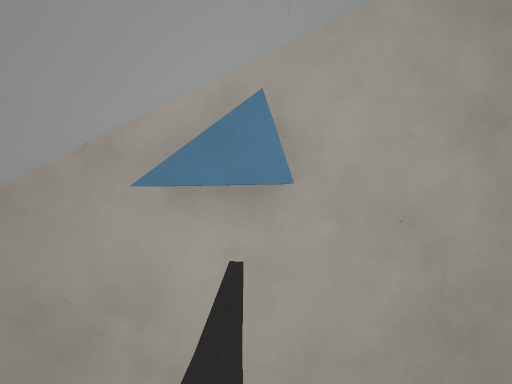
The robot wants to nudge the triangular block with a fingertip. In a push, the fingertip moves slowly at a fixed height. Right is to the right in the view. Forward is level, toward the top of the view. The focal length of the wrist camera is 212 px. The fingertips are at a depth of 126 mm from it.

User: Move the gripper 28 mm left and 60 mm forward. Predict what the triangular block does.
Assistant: It slides, and turns clockwise by about 25° (seen from above).

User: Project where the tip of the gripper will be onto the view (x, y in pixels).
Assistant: [188, 165]

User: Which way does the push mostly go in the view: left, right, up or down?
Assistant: up

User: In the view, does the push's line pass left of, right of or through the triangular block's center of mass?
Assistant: Left of it

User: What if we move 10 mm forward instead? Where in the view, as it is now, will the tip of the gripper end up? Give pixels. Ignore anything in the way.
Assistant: [236, 250]

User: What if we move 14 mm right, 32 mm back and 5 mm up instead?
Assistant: [260, 326]
